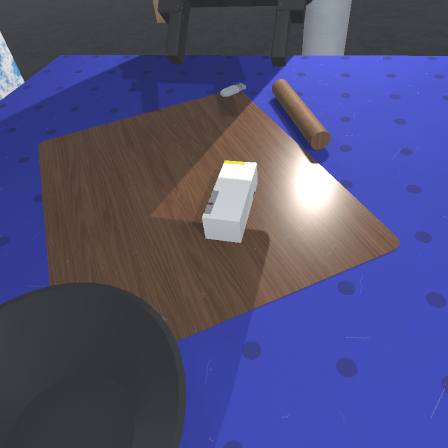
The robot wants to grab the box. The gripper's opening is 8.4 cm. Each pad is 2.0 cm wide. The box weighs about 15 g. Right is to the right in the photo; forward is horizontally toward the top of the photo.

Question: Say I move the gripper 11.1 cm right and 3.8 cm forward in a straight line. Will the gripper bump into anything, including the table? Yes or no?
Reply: No
